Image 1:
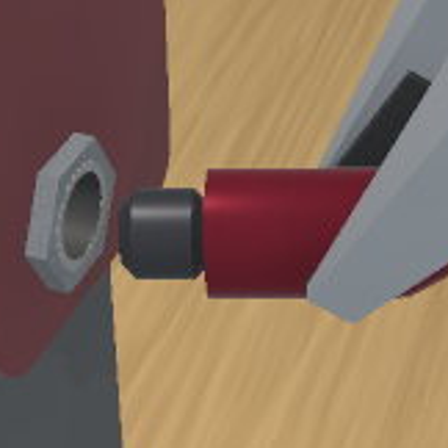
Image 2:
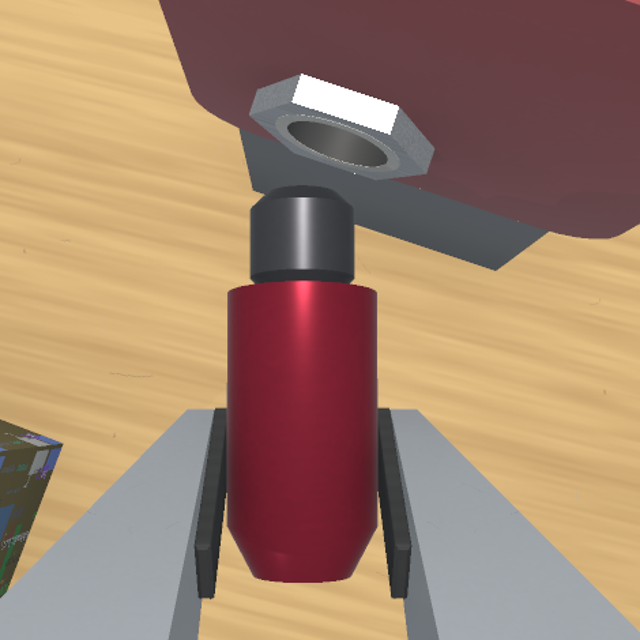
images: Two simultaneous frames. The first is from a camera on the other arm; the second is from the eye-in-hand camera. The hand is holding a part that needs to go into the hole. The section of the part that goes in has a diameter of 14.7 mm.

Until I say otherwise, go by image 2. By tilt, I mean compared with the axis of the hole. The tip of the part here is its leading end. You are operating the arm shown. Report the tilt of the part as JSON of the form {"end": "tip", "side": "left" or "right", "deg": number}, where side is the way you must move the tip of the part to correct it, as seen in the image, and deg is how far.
{"end": "tip", "side": "right", "deg": 18}
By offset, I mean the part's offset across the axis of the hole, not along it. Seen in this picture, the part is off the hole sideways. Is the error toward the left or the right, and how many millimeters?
Toward the left, 2.4 mm
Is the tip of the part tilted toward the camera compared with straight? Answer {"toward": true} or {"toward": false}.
{"toward": false}
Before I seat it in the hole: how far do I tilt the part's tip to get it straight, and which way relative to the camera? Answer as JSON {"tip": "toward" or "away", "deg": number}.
{"tip": "toward", "deg": 3}
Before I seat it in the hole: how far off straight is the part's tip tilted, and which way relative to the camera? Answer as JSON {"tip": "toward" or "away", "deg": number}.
{"tip": "away", "deg": 3}
